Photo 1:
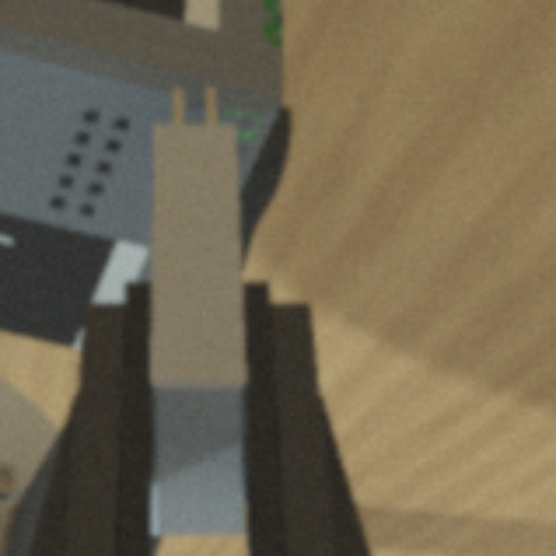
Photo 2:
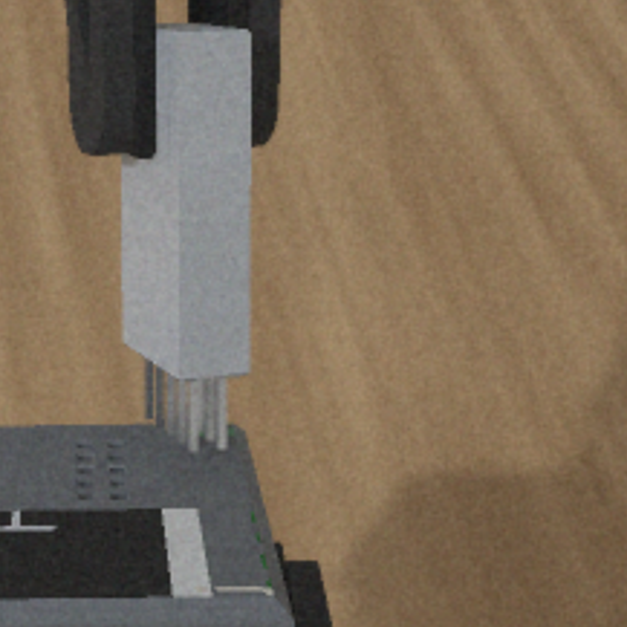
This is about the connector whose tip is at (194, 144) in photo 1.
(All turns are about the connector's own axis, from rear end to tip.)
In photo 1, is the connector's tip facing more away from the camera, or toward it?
away
